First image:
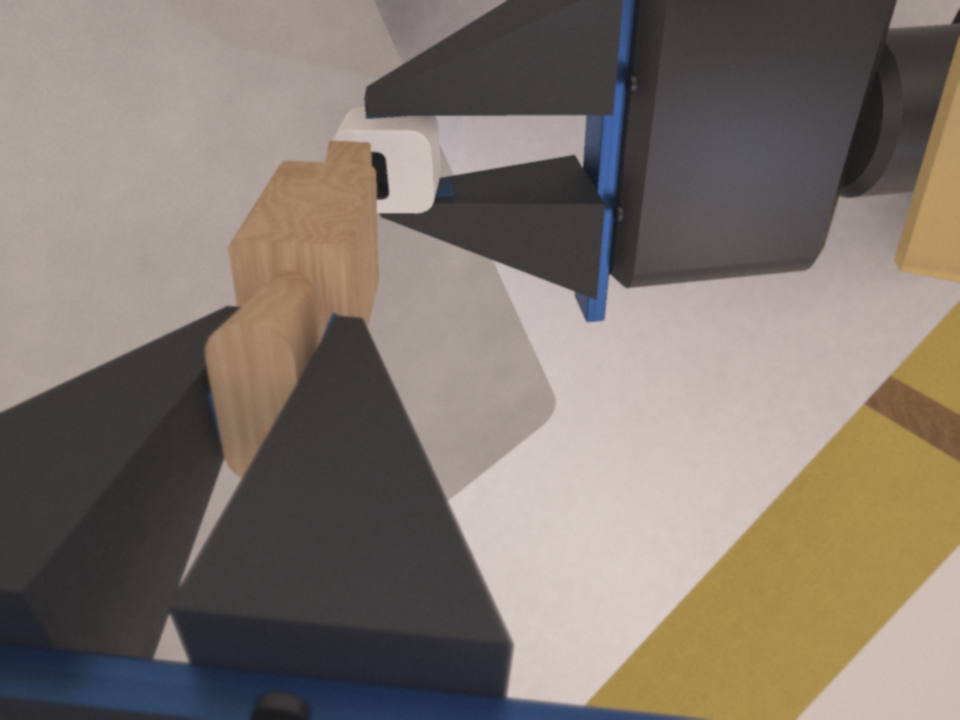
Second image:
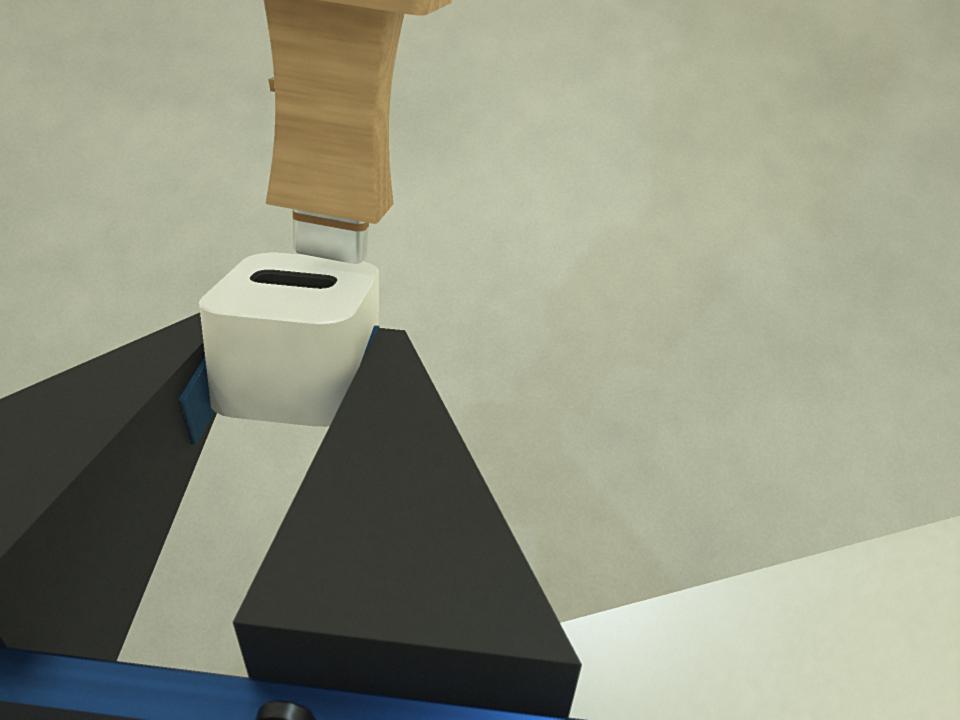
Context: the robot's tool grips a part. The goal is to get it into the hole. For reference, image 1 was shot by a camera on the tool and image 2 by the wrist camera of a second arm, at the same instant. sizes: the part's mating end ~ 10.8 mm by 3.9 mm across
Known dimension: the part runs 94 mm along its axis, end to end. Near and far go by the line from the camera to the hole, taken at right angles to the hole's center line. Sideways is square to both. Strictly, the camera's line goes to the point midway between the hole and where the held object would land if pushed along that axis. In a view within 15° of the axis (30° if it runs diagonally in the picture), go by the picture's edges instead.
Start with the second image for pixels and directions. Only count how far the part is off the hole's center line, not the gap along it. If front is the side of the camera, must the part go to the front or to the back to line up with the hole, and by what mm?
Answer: To the front, 2 mm.
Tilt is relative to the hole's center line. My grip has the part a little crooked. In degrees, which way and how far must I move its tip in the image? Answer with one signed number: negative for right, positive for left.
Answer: -3°
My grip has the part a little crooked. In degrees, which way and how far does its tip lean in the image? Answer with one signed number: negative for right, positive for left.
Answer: 3°
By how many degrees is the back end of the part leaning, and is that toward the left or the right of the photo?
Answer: 3°, toward the right.
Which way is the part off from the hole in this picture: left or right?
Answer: right
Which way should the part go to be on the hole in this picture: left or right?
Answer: left
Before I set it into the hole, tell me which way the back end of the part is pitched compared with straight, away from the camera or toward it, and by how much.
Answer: Toward the camera by 4°
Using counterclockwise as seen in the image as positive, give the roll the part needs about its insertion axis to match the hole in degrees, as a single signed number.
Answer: 4
